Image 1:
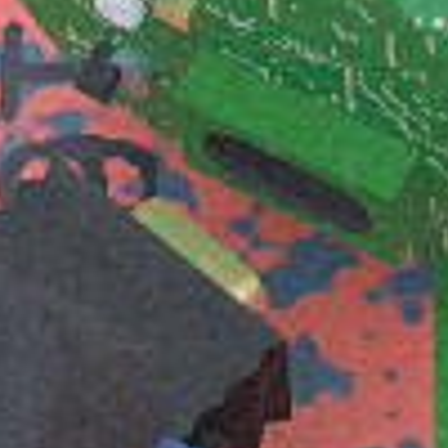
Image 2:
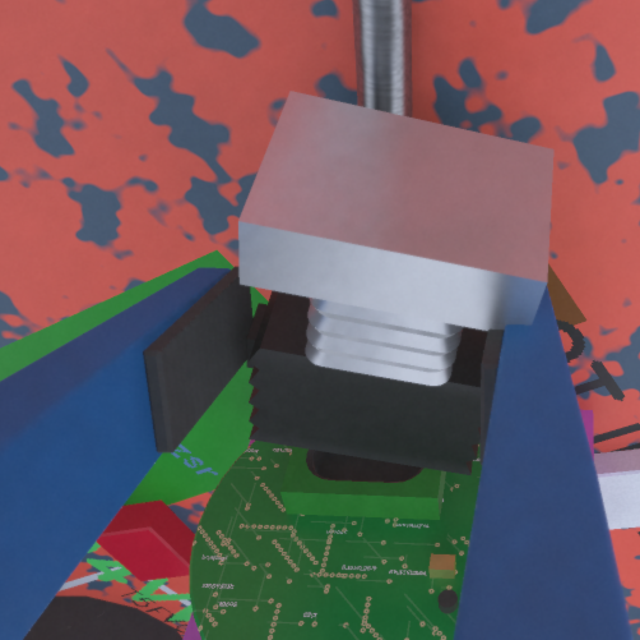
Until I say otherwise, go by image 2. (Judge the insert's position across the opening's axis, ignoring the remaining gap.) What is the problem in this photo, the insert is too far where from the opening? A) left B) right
B
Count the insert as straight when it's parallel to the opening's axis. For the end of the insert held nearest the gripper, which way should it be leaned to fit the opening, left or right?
left
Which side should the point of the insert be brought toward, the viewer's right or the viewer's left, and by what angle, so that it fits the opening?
The viewer's right, 10.4°
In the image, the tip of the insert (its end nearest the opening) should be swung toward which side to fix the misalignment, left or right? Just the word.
right
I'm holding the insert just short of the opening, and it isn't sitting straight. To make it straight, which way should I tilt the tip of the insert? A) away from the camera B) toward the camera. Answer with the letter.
B
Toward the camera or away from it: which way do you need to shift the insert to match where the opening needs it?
Away
